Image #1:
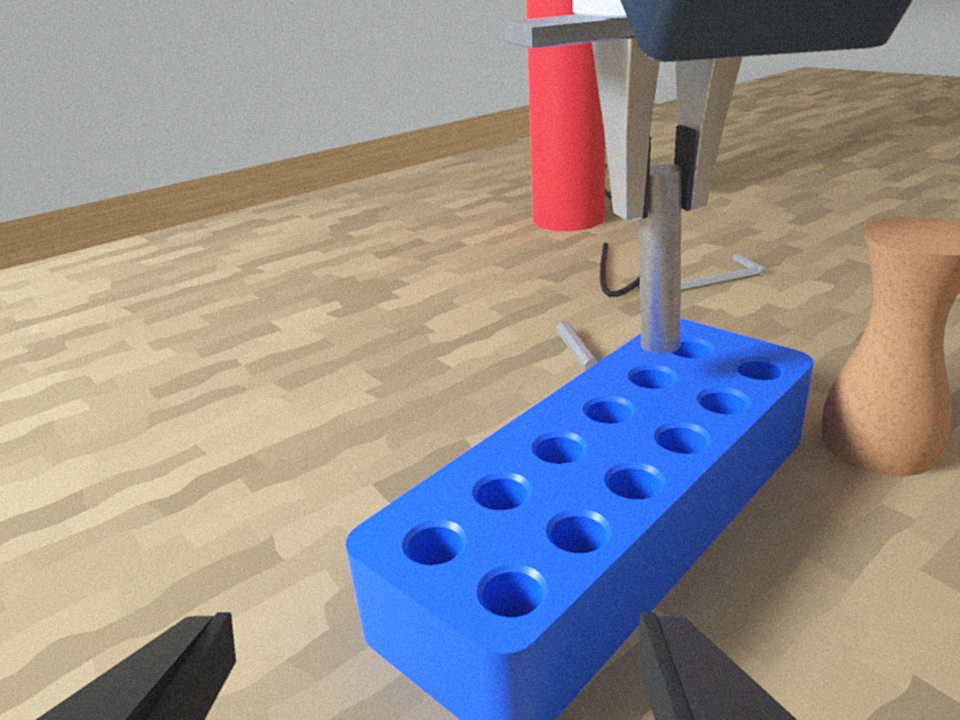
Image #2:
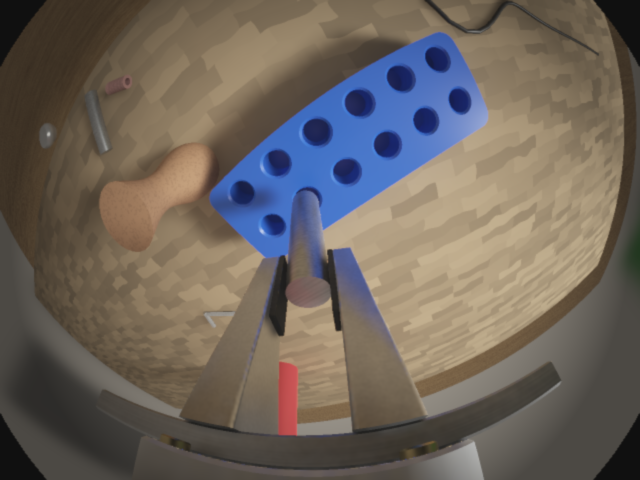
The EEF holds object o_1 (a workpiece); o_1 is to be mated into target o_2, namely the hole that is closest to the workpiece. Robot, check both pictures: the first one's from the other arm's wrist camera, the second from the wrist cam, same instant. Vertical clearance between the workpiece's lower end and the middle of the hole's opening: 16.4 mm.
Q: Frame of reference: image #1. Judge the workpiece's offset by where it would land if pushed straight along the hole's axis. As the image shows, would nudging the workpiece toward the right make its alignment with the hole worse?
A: Yes

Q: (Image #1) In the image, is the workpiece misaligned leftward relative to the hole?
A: No
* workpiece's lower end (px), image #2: (305, 202)
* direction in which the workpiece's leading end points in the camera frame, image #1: [0.12, 0.88, 0.46]
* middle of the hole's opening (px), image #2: (307, 200)
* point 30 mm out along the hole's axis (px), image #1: (655, 306)
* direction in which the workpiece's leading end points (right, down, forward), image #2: [-0.07, -0.56, 0.83]
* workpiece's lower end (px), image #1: (660, 345)
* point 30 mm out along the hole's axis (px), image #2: (305, 222)
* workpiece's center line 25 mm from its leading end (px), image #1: (660, 282)

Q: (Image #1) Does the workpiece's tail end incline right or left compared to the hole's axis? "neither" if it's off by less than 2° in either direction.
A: left
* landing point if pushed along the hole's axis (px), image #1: (658, 382)
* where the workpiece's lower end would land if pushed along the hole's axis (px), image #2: (306, 192)

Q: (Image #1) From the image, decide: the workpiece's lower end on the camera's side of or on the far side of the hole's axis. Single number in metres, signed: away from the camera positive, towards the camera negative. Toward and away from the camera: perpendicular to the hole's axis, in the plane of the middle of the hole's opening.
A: -0.0046

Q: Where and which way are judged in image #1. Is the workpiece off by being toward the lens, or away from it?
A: Toward the lens, 4.6 mm.
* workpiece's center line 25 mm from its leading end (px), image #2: (306, 225)
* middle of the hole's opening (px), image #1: (652, 376)
